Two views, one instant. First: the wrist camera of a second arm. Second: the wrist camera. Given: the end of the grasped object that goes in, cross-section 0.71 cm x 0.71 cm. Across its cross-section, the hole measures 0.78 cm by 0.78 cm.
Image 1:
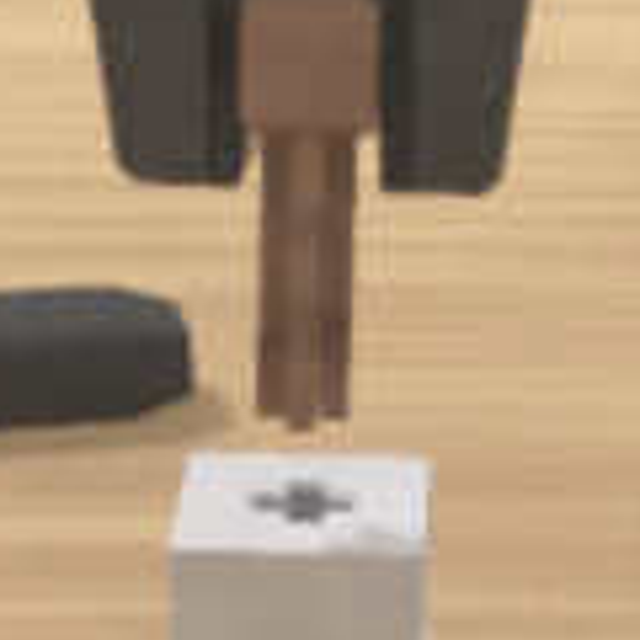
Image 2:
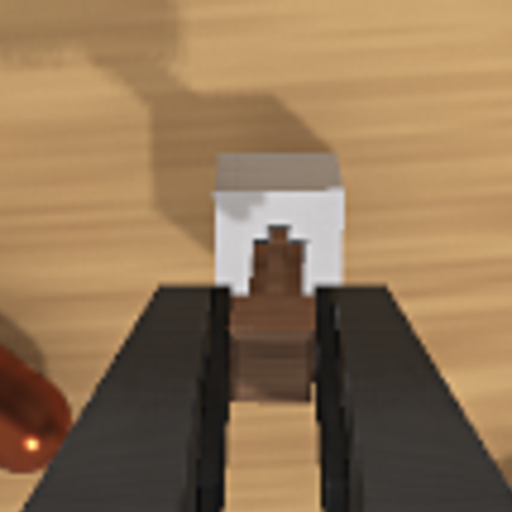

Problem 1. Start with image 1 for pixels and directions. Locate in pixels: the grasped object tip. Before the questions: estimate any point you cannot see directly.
(302, 414)
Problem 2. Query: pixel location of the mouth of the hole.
(303, 502)
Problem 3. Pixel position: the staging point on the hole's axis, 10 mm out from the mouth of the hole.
(302, 383)
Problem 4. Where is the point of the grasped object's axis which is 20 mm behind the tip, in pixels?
(309, 165)
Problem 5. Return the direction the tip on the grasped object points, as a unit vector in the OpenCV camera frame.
[-0.08, 0.90, 0.44]
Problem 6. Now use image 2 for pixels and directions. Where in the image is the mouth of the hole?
(279, 250)
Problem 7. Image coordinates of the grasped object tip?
(278, 251)
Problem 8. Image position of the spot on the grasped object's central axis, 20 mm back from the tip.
(274, 314)
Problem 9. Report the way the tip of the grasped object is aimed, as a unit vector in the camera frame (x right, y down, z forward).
[0.03, -0.29, 0.96]
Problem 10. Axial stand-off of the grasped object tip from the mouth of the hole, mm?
8.8 mm
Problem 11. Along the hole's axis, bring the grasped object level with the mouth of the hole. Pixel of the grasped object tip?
(277, 228)
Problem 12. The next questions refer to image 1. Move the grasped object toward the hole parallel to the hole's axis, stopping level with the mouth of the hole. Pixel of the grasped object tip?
(303, 519)
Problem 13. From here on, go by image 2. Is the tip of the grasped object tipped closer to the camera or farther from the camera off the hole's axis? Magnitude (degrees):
0.1° closer
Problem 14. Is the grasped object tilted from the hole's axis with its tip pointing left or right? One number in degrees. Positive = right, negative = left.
2.1
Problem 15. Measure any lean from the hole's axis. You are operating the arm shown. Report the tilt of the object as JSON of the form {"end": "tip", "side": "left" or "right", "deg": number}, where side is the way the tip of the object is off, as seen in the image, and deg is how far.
{"end": "tip", "side": "right", "deg": 2.1}
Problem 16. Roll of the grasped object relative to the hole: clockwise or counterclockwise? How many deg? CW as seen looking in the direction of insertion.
0.0°
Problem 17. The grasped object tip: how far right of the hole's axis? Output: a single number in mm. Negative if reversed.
-0.1
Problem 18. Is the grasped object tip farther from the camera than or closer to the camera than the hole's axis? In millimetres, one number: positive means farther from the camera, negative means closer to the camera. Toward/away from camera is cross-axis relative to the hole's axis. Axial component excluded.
-3.5
